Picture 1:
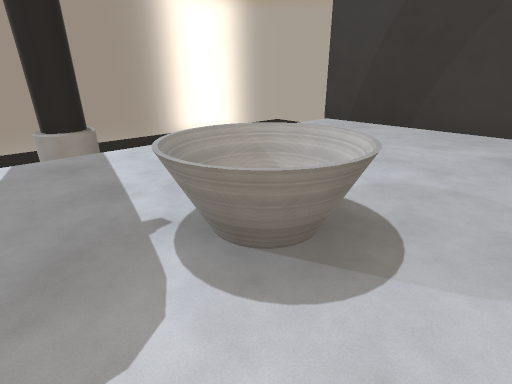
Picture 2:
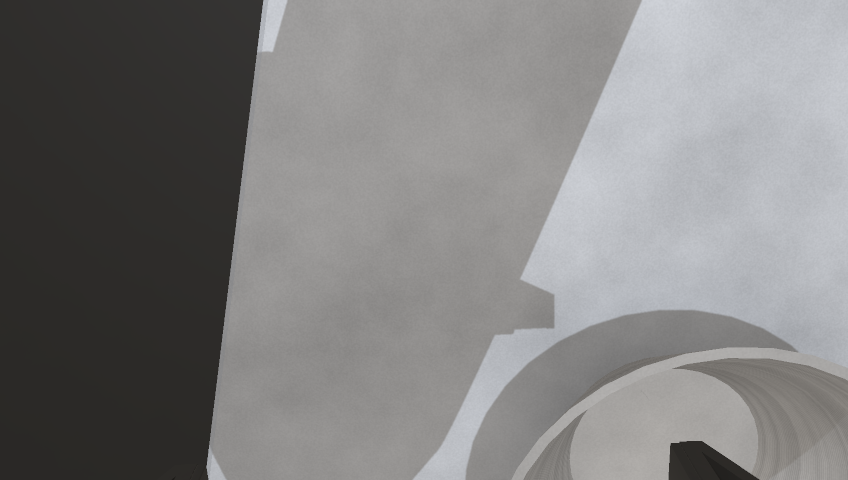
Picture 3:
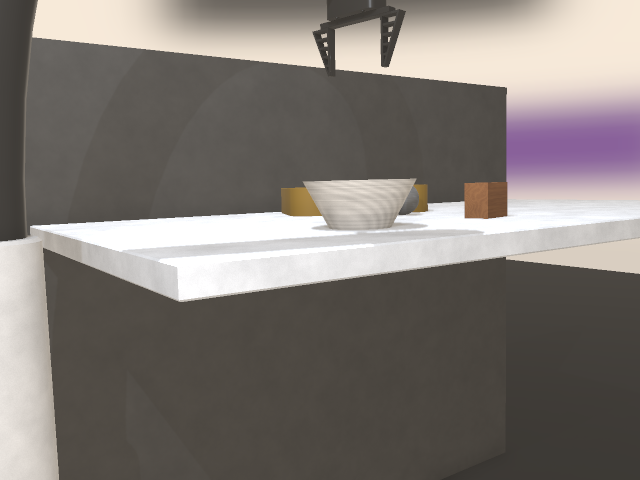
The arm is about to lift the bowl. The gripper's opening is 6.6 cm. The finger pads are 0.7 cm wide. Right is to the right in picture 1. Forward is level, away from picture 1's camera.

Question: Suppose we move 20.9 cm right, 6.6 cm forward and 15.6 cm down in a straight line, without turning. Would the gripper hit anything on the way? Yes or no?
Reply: Yes
